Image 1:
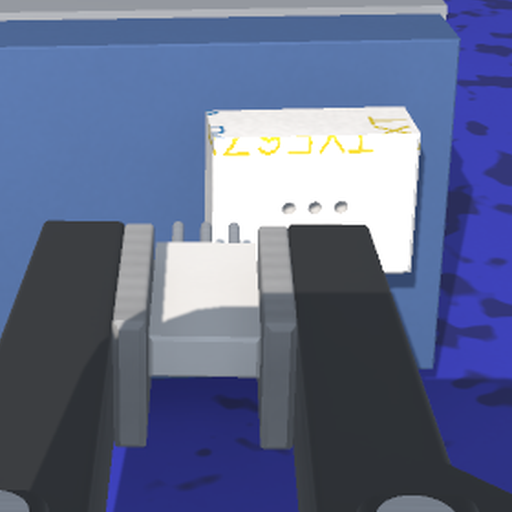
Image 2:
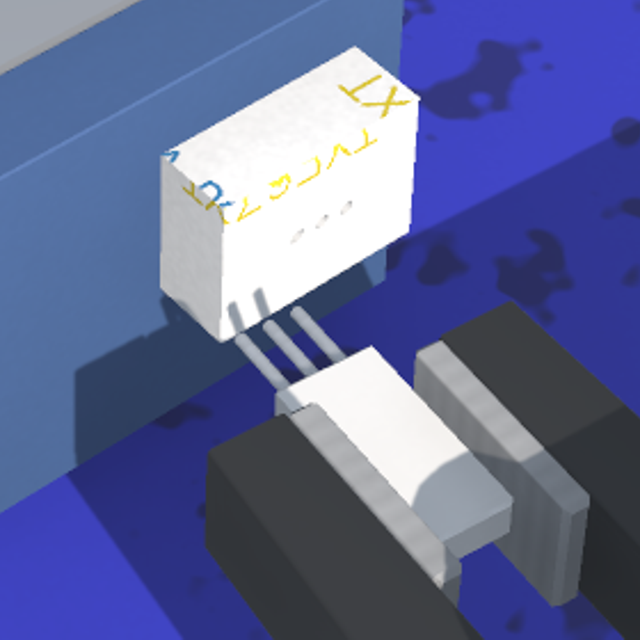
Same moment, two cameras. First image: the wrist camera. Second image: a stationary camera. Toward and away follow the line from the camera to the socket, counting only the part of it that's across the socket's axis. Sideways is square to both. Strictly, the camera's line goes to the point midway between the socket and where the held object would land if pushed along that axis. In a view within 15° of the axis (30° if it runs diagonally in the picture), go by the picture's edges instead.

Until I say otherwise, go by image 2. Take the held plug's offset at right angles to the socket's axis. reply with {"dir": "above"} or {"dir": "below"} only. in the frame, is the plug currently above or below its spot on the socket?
{"dir": "below"}
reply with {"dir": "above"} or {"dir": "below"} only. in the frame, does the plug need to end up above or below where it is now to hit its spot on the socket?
{"dir": "above"}
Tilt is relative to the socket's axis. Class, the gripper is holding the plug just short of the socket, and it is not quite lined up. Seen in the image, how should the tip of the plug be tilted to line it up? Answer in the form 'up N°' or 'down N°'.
down 5°
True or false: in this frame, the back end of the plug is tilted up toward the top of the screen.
False
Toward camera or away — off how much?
7.3 mm toward the camera.
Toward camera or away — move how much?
7.3 mm away from the camera.
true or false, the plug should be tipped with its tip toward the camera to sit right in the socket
true
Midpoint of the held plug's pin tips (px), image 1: (206, 226)
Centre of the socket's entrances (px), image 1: (315, 209)
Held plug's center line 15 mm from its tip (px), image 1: (205, 301)
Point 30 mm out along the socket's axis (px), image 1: (376, 362)
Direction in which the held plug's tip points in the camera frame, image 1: [0.00, -0.41, 0.91]
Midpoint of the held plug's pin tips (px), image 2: (268, 324)
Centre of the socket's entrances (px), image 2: (323, 223)
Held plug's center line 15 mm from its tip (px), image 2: (385, 454)
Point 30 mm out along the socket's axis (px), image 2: (594, 455)
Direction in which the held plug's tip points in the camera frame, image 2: [-0.53, -0.53, 0.66]
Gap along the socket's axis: 6.5 mm
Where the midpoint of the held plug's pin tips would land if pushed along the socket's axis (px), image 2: (212, 275)
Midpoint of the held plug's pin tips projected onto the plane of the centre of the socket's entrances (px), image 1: (199, 198)
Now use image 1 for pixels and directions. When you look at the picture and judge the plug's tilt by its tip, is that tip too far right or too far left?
The tip is too far right.
